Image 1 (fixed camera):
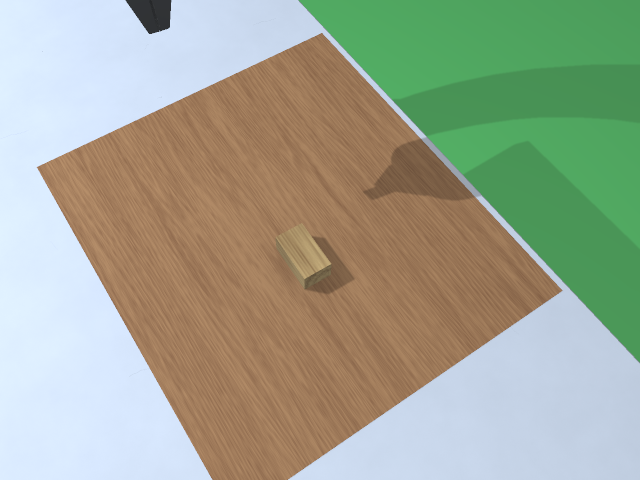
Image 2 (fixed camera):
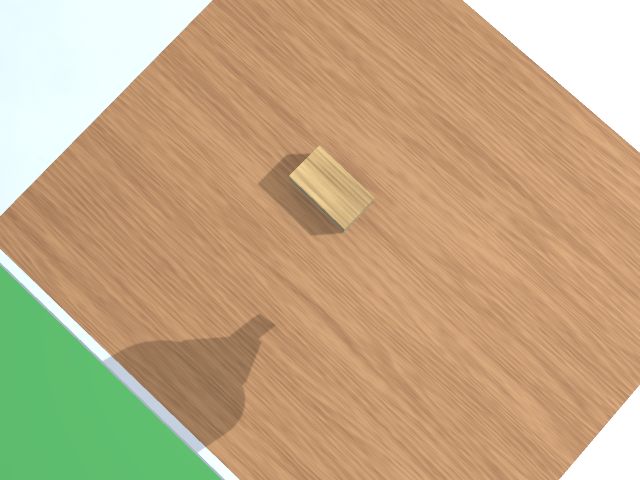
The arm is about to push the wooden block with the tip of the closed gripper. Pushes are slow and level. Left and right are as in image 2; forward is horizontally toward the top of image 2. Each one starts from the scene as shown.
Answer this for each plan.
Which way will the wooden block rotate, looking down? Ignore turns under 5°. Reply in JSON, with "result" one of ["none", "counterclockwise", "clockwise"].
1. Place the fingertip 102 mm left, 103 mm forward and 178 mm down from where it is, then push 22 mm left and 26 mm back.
{"result": "clockwise"}
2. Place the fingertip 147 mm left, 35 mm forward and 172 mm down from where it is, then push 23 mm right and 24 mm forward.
{"result": "counterclockwise"}
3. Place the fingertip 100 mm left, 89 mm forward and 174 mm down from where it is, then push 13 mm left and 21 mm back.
{"result": "clockwise"}
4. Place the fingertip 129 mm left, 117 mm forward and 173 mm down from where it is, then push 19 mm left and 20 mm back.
{"result": "counterclockwise"}
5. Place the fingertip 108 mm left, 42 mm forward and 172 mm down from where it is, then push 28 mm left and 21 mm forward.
{"result": "clockwise"}
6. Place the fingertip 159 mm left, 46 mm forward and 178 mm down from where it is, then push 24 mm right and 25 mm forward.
{"result": "counterclockwise"}
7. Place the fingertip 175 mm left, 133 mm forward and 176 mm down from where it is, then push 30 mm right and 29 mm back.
{"result": "clockwise"}
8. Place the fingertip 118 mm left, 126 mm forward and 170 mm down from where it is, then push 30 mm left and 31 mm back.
{"result": "counterclockwise"}
